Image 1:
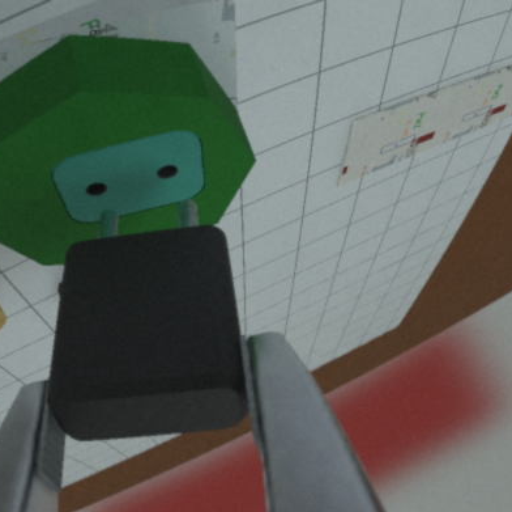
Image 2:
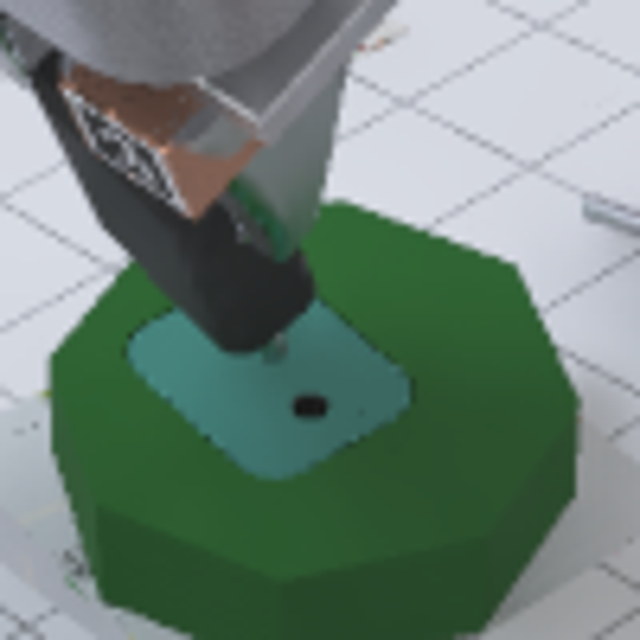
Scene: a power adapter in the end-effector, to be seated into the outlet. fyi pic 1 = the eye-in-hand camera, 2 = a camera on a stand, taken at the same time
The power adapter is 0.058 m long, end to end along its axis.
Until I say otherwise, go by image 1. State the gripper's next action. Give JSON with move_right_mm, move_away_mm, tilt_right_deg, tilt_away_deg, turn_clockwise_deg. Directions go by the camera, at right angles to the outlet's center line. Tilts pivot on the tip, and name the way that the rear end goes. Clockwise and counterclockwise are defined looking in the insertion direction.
{"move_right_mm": -2.2, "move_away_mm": 4.7, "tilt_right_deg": 8, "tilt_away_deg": 20, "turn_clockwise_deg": 0}
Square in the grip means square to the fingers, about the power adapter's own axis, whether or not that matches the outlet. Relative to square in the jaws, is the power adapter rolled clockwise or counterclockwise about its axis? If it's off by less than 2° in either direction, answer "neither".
Clockwise
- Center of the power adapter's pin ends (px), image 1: [147, 210]
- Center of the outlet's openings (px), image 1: [131, 180]
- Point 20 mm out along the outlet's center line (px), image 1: [146, 244]
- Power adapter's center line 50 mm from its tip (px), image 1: [149, 378]
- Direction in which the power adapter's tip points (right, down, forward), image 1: [-0.01, -0.75, 0.66]
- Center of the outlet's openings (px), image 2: [269, 369]
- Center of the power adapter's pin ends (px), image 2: [232, 310]
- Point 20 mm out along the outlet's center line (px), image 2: [267, 271]
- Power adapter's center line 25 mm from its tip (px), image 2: [196, 230]
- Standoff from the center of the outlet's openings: 13.3 mm
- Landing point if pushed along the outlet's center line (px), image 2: [234, 375]
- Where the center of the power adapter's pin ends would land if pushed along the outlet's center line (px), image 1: [137, 167]
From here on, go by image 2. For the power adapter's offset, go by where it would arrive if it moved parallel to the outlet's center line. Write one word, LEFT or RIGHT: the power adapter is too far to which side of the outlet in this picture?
LEFT
